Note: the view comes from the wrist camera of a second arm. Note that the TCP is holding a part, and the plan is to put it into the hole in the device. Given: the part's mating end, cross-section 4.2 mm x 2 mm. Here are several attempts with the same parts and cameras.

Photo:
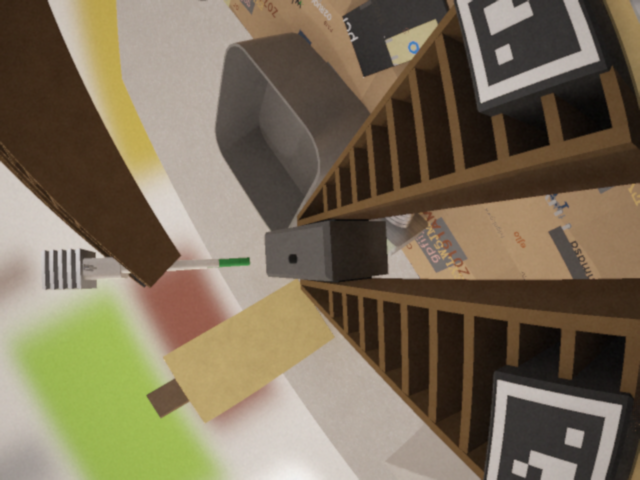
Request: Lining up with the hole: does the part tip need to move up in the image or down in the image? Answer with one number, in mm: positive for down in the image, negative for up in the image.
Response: 0.0
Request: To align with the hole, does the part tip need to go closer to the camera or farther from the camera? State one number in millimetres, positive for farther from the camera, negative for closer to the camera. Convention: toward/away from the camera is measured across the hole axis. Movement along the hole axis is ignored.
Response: -0.2
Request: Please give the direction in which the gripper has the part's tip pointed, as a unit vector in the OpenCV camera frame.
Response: [0.96, -0.05, 0.28]

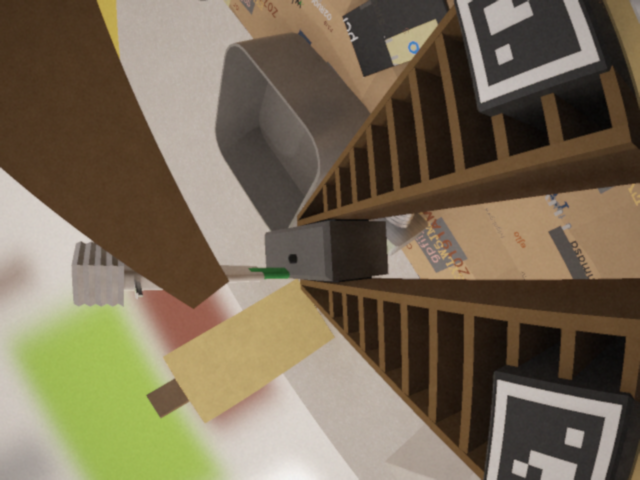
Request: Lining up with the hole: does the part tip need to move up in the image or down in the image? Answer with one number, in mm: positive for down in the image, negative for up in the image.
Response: -3.6
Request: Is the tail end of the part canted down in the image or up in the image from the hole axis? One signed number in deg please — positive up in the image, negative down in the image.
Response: 3
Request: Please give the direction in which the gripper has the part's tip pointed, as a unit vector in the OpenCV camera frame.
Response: [0.83, 0.03, 0.56]

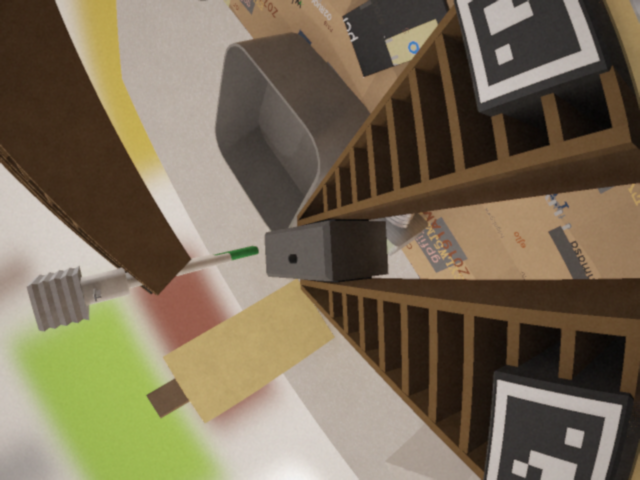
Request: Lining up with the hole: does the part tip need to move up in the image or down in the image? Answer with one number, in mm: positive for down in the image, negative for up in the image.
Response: 2.8
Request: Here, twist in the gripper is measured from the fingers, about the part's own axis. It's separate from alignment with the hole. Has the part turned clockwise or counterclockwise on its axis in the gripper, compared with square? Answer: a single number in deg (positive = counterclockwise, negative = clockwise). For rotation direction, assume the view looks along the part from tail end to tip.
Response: -10
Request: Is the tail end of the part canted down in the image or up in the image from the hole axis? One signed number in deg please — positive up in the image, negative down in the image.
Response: -10
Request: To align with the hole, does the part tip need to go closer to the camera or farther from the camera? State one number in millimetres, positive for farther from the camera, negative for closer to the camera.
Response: 2.4
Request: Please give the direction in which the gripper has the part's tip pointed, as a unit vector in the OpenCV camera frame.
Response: [0.80, -0.20, 0.56]

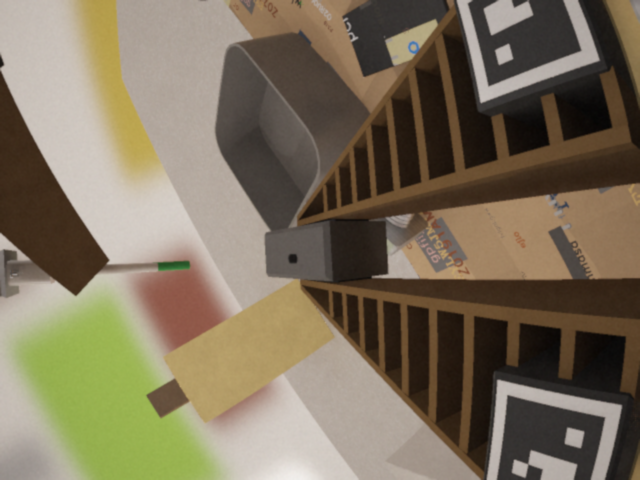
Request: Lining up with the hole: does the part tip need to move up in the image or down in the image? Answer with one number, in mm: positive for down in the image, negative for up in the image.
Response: 0.0
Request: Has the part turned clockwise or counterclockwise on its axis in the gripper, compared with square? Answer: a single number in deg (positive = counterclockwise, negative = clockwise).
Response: 0
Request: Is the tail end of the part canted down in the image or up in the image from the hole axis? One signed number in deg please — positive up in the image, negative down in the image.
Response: 0
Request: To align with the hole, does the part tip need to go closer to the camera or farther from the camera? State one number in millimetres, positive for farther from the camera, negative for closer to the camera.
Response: 0.0
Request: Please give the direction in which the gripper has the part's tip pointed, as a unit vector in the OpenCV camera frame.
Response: [0.83, -0.03, 0.56]
